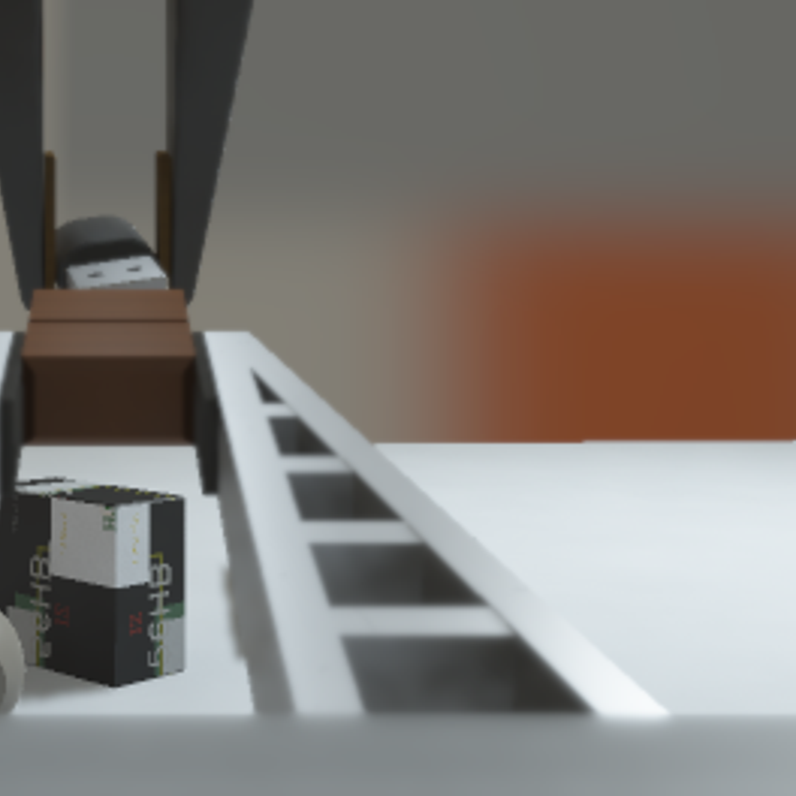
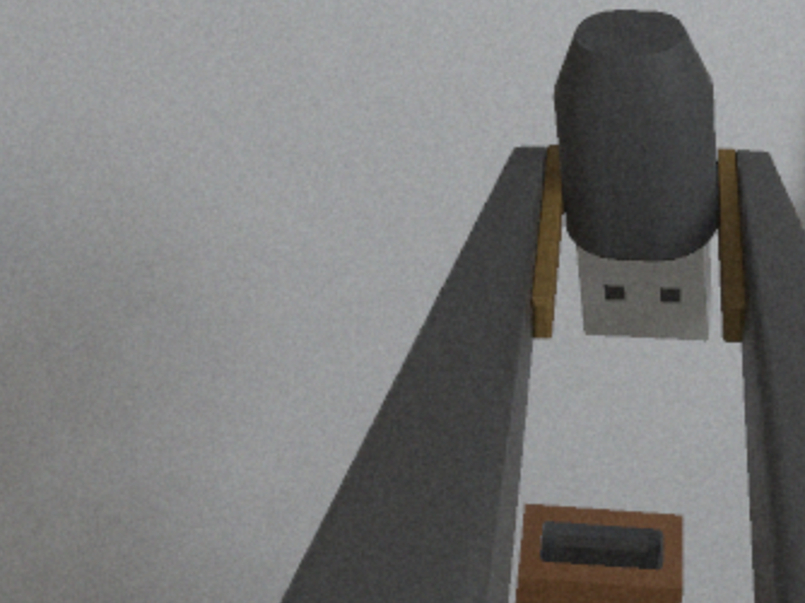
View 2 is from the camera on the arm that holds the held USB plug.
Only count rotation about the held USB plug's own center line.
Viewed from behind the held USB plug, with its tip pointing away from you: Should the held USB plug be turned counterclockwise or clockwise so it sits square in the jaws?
Counterclockwise
